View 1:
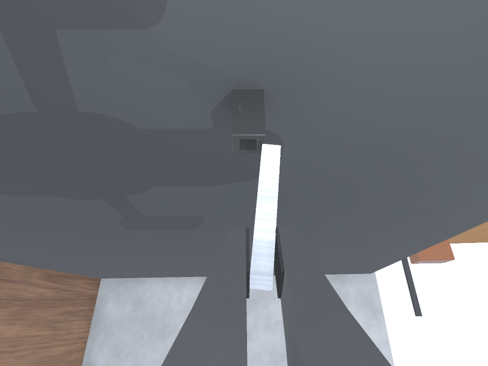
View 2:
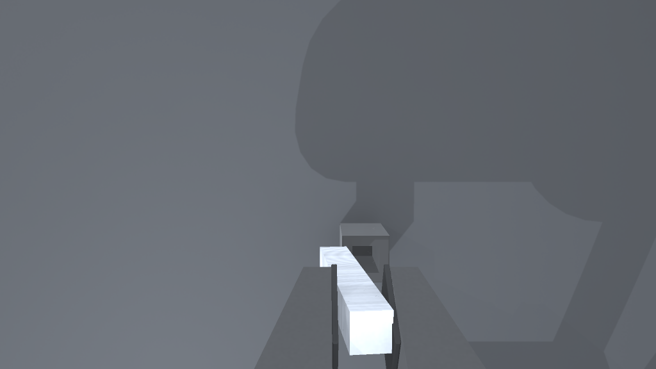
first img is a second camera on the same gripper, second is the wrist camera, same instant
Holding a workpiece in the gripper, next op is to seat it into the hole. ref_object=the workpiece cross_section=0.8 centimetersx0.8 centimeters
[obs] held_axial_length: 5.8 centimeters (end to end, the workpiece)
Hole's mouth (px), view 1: (248, 144)
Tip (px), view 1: (270, 149)
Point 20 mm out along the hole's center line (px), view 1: (248, 185)
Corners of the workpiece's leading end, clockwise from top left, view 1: (262, 143), (280, 145), (278, 155), (261, 153)
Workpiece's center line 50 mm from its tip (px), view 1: (261, 265)
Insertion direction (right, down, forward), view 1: [0.00, -0.90, 0.43]
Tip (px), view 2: (333, 259)
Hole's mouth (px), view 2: (365, 259)
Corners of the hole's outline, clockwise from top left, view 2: (352, 246), (379, 246), (379, 272), (352, 272)
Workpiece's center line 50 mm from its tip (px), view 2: (363, 317)
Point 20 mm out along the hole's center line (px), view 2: (371, 276)
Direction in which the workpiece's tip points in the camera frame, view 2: [-0.11, -0.07, 0.99]
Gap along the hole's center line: 2.3 mm
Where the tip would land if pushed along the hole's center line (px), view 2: (333, 258)
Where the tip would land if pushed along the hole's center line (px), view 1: (270, 145)
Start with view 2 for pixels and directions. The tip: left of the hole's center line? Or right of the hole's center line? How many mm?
Left, 10.0 mm
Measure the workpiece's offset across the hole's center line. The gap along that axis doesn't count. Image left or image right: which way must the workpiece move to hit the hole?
Image right
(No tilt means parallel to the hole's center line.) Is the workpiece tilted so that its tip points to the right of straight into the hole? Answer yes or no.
no
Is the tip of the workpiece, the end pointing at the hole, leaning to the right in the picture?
No
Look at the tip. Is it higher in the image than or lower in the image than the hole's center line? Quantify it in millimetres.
Higher, 0.4 mm
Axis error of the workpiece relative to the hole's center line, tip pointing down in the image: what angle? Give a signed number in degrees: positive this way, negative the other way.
0
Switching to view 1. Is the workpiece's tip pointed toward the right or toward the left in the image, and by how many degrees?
Toward the right, 6°
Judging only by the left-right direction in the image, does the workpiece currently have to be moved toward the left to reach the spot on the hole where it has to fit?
Yes
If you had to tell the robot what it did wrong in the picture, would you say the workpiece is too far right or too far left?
I'd say it's too far right.
